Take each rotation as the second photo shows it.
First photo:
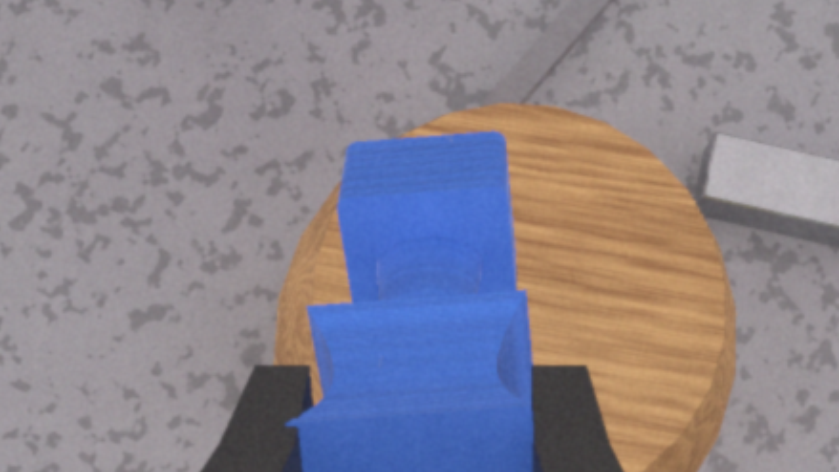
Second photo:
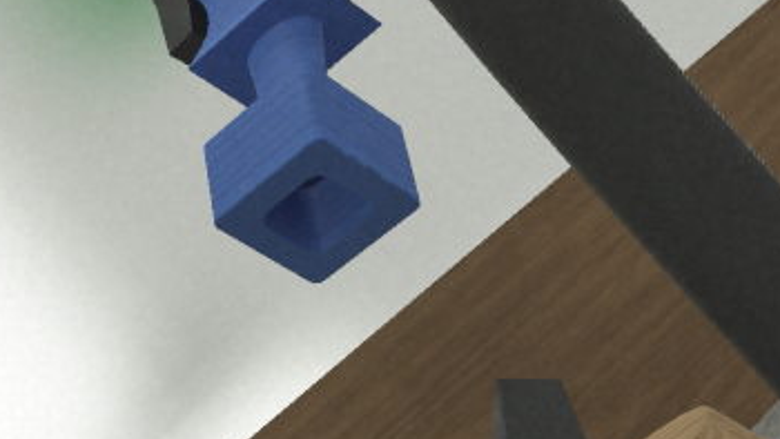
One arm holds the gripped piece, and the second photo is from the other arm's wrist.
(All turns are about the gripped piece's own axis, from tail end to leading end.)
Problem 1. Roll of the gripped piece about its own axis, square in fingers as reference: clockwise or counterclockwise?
Clockwise
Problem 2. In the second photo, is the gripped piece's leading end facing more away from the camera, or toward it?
Toward
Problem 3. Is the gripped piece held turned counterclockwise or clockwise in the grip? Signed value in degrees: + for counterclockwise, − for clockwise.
-5
